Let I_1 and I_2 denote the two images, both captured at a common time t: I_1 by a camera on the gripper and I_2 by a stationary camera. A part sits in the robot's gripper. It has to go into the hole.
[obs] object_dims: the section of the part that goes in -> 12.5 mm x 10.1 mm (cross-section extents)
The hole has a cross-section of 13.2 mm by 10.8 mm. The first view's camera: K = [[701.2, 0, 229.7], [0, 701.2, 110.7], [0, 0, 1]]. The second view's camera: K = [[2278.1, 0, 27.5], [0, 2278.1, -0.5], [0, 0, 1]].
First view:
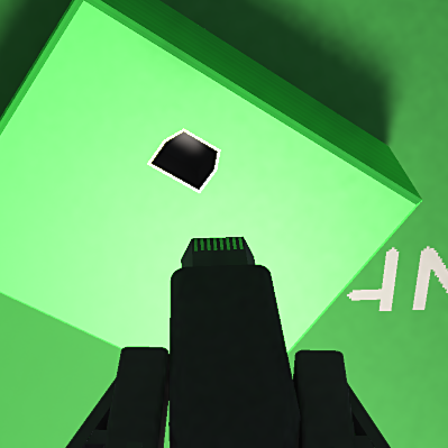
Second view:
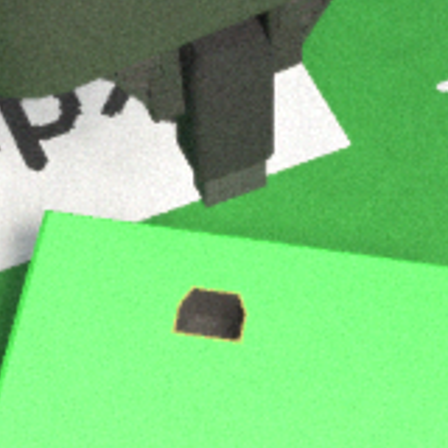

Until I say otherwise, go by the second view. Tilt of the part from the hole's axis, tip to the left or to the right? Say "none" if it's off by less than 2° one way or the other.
none
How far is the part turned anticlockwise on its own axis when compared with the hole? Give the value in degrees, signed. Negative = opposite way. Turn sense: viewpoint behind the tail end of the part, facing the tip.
34
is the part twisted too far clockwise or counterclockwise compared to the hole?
counterclockwise
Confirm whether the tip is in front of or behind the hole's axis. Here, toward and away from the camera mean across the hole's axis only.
Behind
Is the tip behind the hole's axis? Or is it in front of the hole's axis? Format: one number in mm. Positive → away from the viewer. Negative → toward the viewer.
3
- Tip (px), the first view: [217, 261]
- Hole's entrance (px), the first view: [187, 159]
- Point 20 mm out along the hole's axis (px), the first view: [189, 204]
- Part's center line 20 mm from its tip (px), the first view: [225, 342]
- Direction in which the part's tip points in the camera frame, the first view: [-0.07, -0.40, 0.92]
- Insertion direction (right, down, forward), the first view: [-0.07, -0.40, 0.92]
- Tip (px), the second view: [225, 177]
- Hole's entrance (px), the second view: [211, 313]
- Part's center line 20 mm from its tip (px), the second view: [224, 112]
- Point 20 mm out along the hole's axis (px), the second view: [209, 257]
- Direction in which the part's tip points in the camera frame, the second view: [0.08, 0.66, 0.75]
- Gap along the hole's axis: 42 mm
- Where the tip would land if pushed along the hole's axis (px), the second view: [228, 300]
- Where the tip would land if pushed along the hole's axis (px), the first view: [207, 153]
